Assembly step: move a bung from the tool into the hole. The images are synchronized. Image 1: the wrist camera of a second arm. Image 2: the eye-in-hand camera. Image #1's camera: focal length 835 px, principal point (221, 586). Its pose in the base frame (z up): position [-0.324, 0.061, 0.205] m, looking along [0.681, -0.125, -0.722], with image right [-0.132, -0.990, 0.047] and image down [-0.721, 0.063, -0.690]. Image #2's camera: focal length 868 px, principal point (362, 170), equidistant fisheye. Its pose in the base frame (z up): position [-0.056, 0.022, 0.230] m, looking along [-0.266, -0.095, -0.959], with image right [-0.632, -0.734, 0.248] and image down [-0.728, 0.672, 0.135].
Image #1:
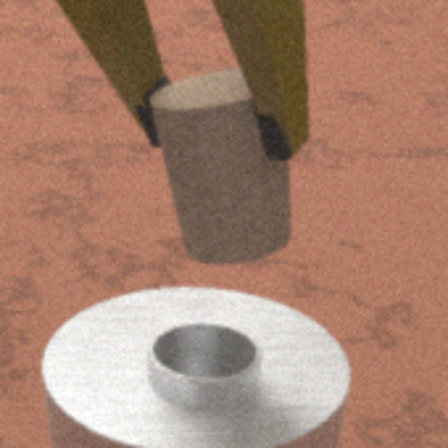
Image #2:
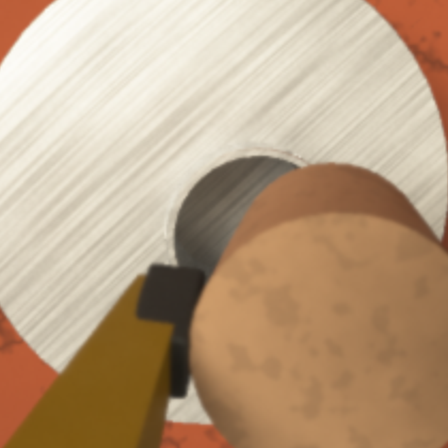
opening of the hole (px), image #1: (204, 349)
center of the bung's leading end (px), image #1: (238, 242)
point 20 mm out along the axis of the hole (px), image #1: (207, 288)
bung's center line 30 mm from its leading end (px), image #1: (222, 124)
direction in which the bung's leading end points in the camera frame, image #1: [0.15, 0.72, 0.68]
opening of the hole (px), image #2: (257, 239)
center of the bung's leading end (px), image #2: (331, 256)
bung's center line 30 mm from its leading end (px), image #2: (337, 331)
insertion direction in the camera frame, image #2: [-0.25, -0.14, 0.96]
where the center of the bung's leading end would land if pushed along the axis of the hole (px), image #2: (293, 215)
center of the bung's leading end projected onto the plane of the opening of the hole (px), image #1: (231, 351)
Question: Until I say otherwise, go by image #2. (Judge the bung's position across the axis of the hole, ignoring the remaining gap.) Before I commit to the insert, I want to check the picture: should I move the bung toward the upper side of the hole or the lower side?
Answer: Move it toward the lower side in the picture.
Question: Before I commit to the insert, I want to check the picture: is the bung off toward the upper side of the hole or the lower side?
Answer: It's off toward the upper side in the picture.
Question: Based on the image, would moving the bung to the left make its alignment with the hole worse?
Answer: No
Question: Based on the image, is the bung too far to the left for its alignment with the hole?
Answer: No
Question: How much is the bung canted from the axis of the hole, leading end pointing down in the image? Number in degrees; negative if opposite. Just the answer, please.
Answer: -3.7
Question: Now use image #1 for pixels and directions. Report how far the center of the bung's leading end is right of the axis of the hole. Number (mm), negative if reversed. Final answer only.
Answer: 8
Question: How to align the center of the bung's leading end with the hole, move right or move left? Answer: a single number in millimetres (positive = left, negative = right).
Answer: 8
